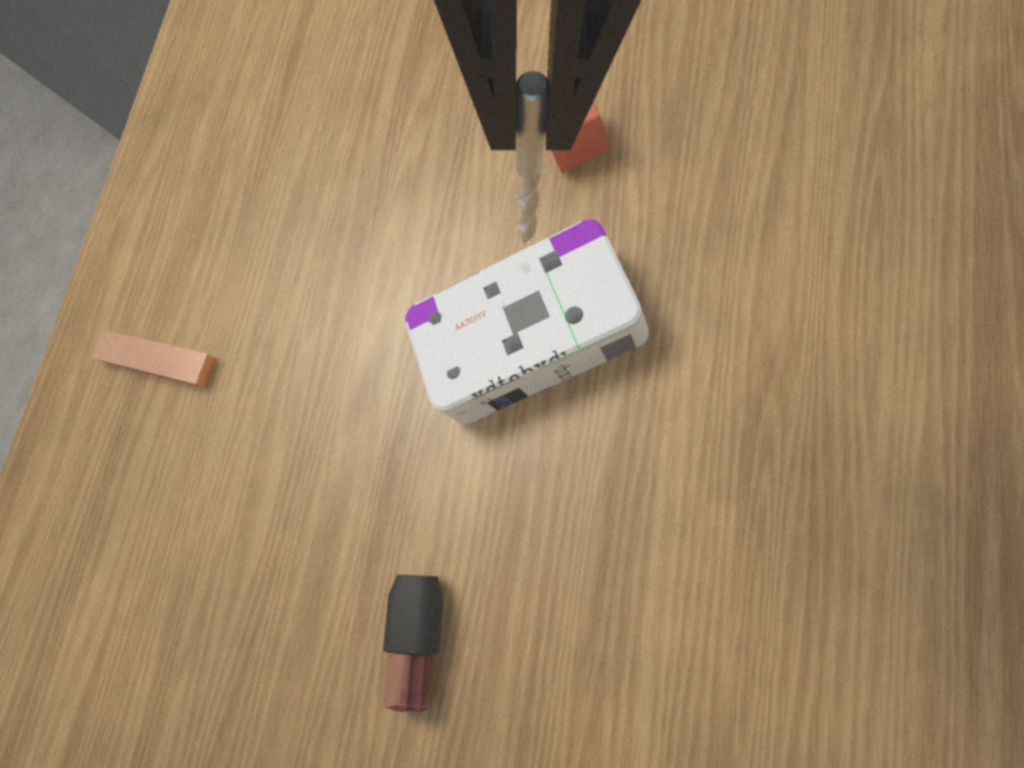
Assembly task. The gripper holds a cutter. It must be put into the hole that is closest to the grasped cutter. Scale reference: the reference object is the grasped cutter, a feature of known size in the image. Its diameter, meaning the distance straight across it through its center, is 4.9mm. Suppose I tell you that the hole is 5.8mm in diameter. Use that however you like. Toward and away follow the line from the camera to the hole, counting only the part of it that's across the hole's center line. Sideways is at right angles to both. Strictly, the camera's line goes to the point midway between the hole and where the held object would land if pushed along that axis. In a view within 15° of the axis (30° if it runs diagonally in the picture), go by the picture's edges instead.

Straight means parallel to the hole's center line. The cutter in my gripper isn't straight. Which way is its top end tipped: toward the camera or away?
Toward the camera.
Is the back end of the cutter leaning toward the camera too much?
Yes
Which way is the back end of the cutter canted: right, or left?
It's canted right.
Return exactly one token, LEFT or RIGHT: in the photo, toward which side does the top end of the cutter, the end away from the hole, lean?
RIGHT
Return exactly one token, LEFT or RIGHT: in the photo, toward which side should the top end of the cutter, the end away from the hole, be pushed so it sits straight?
LEFT
